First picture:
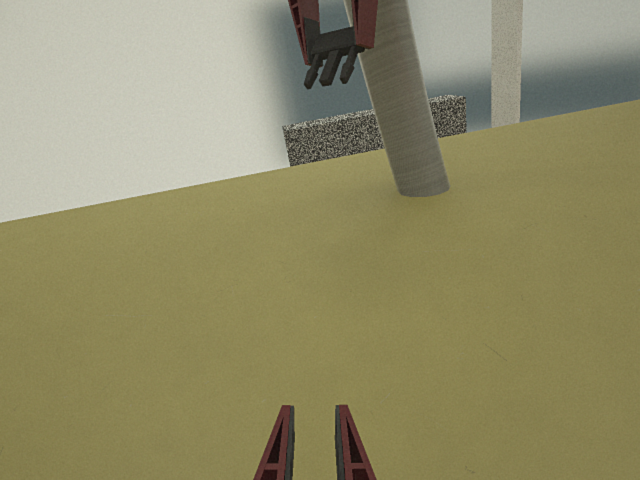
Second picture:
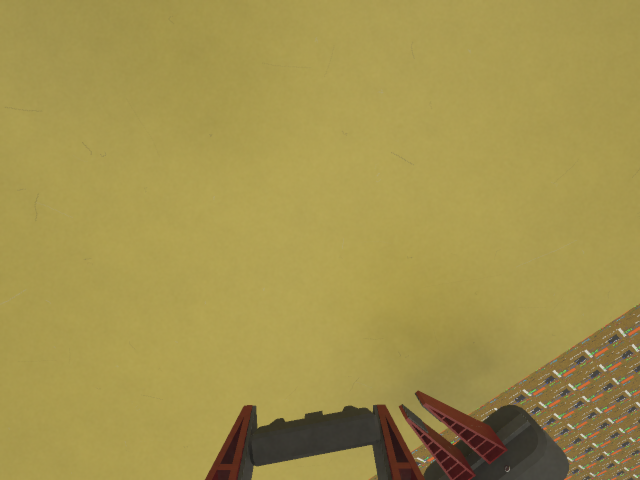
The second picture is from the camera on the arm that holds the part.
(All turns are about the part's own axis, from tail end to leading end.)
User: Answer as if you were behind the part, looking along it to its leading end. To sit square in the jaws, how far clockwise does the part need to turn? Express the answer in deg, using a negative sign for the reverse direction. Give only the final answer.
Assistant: +9
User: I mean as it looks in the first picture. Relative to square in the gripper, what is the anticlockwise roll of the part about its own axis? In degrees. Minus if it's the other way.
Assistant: -9
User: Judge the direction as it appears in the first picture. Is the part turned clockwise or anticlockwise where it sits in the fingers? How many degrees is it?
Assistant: 9 degrees clockwise
